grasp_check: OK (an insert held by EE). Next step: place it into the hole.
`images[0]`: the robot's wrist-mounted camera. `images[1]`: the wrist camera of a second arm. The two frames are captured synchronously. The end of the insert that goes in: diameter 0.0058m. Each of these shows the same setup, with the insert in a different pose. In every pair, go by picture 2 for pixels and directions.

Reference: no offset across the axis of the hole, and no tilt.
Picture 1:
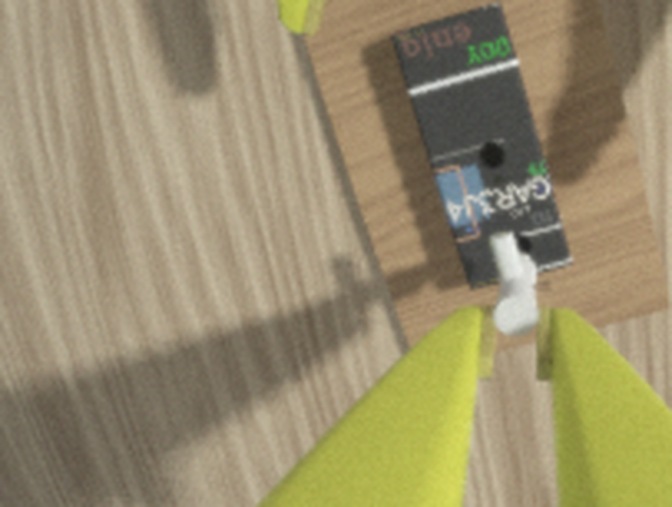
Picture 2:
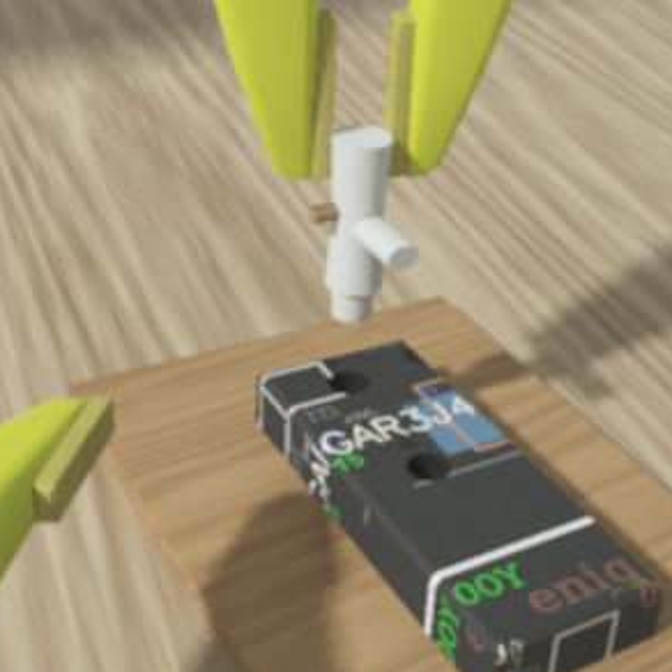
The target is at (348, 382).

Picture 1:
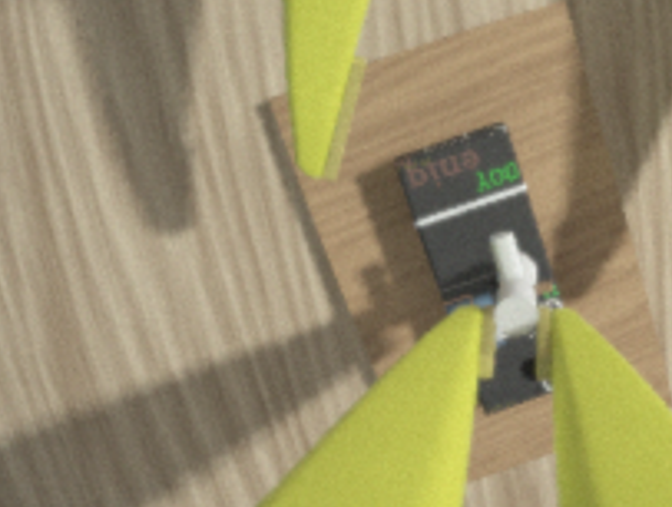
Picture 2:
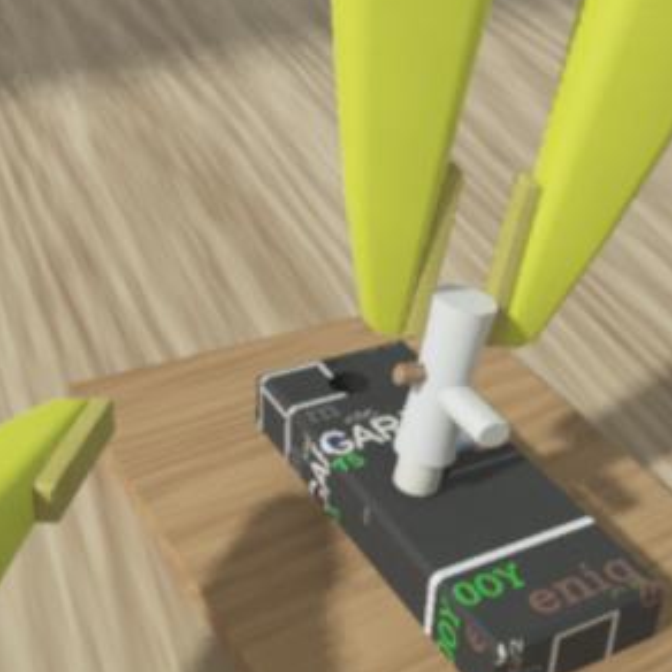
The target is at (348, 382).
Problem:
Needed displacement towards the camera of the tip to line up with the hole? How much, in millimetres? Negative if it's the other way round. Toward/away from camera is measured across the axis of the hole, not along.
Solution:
-23
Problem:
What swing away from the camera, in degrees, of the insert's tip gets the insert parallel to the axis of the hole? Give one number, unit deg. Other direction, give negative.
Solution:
+7
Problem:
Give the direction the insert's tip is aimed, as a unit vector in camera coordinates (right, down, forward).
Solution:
[-0.24, 0.89, 0.39]
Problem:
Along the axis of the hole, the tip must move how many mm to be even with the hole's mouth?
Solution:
1 mm

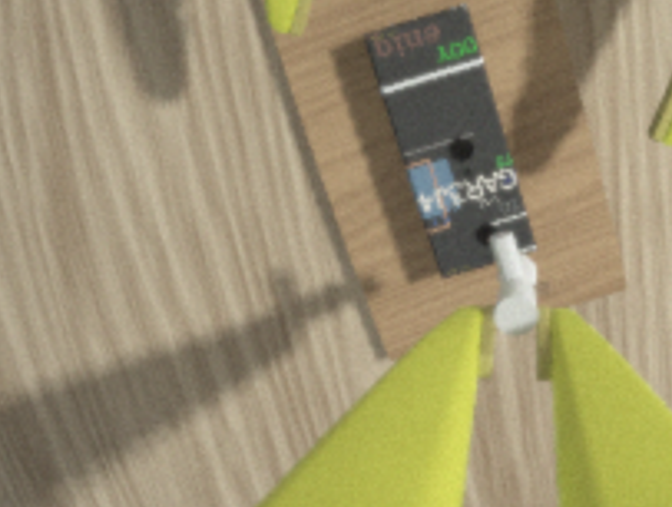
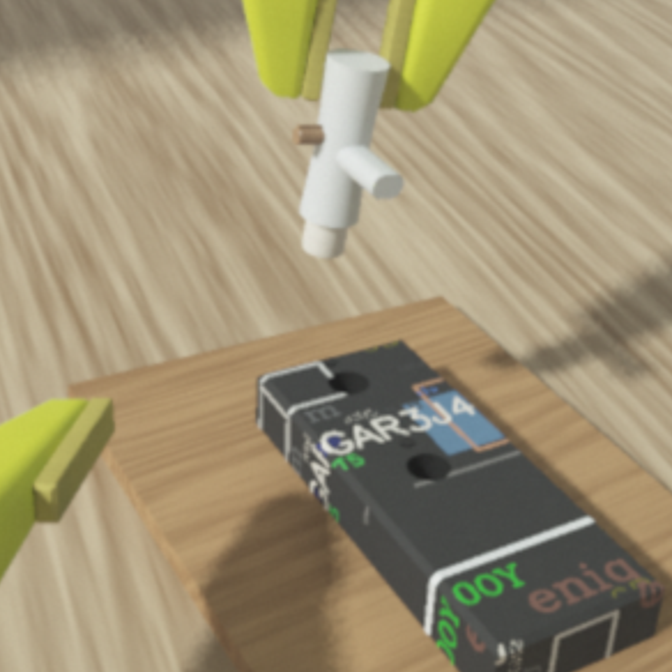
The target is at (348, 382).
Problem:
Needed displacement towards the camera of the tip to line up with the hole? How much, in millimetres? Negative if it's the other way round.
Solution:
-1
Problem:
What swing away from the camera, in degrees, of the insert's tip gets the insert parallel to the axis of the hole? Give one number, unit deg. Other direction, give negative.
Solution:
+2
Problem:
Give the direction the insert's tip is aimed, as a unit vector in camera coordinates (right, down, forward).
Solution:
[-0.21, 0.87, 0.45]
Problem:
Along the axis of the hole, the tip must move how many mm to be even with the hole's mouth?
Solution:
22 mm

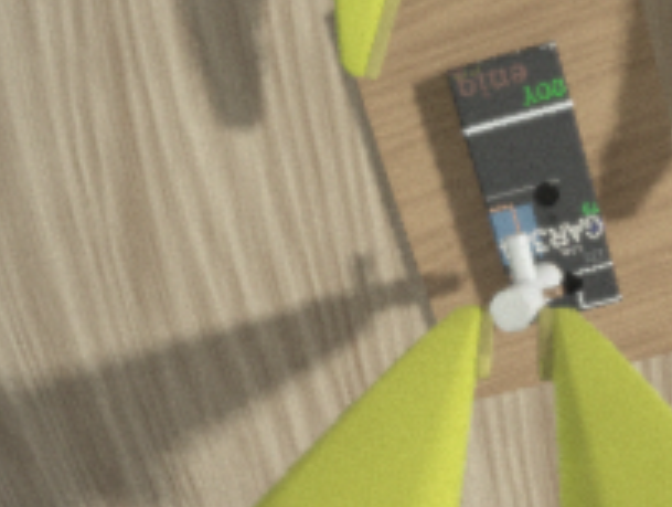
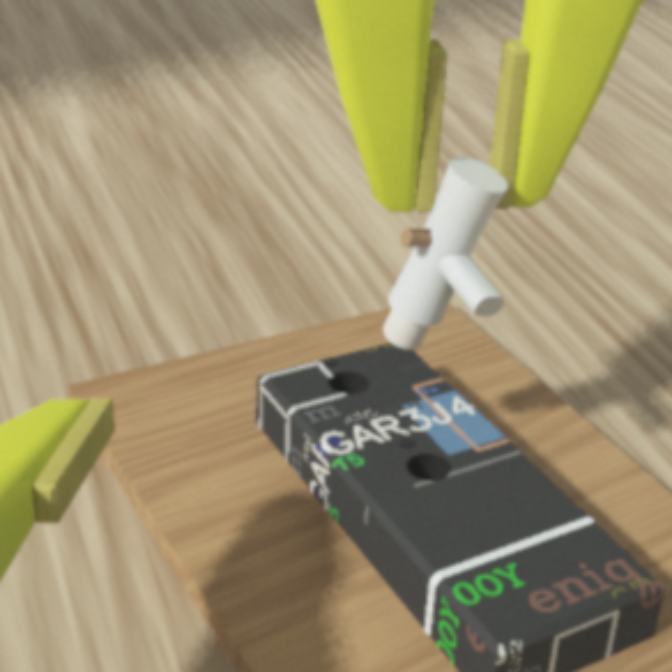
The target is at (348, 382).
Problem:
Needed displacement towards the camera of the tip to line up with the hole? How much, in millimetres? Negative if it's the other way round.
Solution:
-5
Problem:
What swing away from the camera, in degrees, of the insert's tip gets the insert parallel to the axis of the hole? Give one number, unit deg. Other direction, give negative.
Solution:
-2
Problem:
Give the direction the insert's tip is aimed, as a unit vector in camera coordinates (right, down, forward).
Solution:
[-0.39, 0.78, 0.49]
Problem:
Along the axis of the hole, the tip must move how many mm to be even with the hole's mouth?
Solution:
11 mm

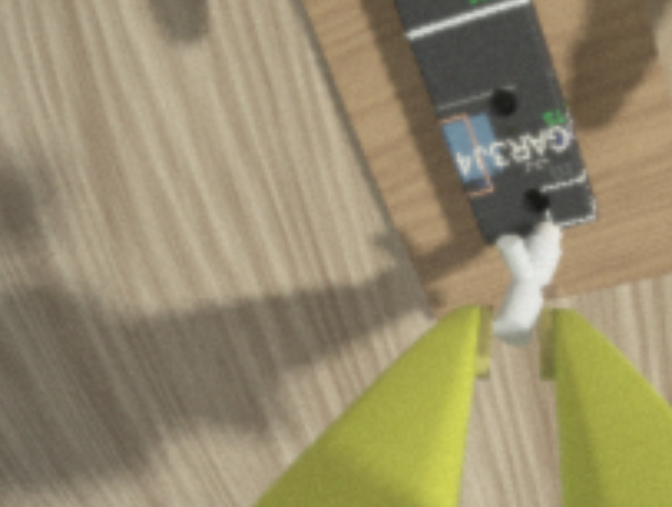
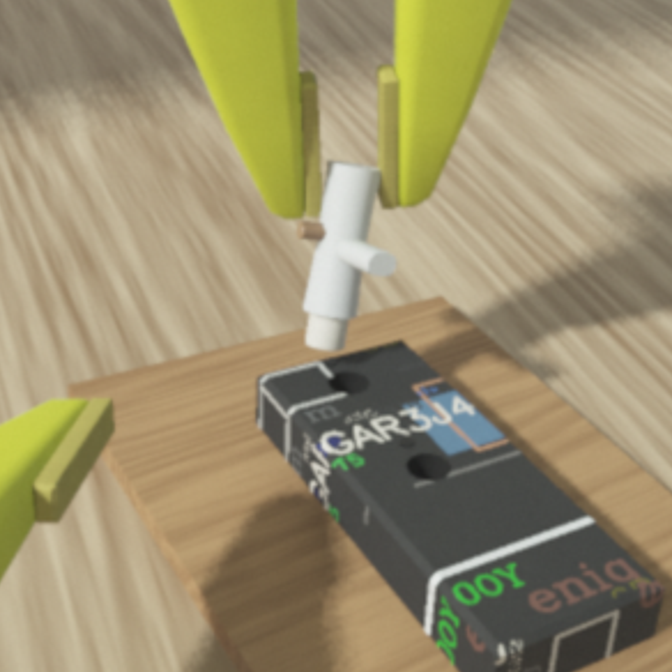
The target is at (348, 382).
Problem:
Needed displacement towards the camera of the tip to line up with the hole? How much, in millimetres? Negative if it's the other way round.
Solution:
+5
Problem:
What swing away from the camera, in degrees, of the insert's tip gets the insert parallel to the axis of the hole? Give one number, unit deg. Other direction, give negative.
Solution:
+20
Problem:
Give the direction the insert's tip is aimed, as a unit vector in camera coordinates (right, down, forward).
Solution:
[-0.18, 0.97, 0.17]
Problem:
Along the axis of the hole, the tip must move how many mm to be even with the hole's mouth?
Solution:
3 mm
